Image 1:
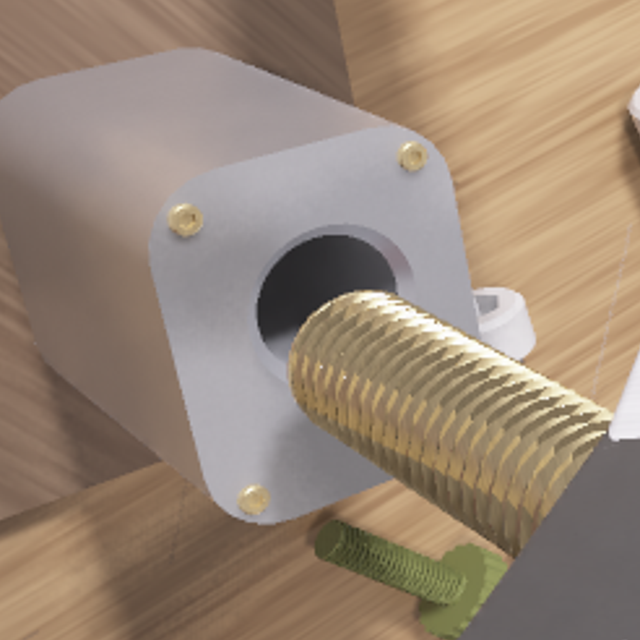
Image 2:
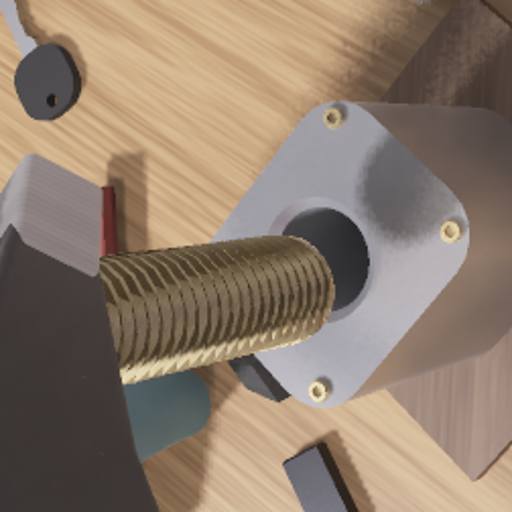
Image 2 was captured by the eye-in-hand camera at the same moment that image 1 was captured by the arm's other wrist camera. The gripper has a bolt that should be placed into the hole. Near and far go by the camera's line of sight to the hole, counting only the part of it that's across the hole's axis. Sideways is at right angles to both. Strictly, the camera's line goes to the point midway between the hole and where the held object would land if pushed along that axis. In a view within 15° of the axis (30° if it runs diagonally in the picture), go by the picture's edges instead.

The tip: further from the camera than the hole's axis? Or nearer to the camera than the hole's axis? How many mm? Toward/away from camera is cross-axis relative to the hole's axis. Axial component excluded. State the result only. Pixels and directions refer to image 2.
Nearer, 4 mm
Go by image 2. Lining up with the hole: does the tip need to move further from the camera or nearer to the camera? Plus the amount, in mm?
Further, 4 mm
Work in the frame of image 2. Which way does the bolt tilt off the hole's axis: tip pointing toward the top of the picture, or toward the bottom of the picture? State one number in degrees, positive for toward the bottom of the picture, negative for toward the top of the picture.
0.0
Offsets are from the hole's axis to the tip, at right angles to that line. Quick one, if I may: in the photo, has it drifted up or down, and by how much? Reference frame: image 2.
Down, 4 mm
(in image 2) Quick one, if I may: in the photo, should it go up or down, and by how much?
Up, 4 mm
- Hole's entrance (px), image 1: (335, 307)
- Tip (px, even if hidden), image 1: (357, 359)
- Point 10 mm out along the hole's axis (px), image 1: (366, 326)
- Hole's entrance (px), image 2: (317, 260)
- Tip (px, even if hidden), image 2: (288, 288)
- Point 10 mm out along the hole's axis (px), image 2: (291, 264)
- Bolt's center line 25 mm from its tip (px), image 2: (214, 301)
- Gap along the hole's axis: 19 mm
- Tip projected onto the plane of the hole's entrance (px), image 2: (337, 279)
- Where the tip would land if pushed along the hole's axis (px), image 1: (296, 322)
